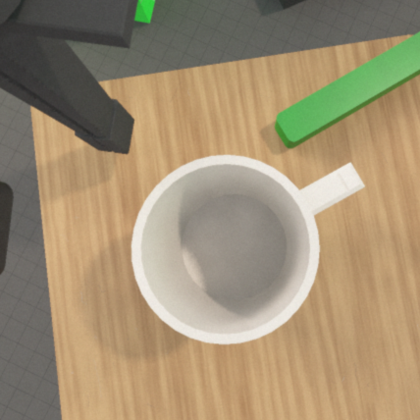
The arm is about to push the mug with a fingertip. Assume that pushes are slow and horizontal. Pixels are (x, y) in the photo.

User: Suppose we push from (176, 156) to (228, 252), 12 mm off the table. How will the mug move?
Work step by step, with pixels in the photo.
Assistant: In the photo, it goes mostly down.
The center of mass is at (242, 240).
The push's line passes left of the center of mass.
Pushing down, left of the center of mass, turns it counterclockwise.
Answer: It slides, and turns counterclockwise by about 25° (seen from above).
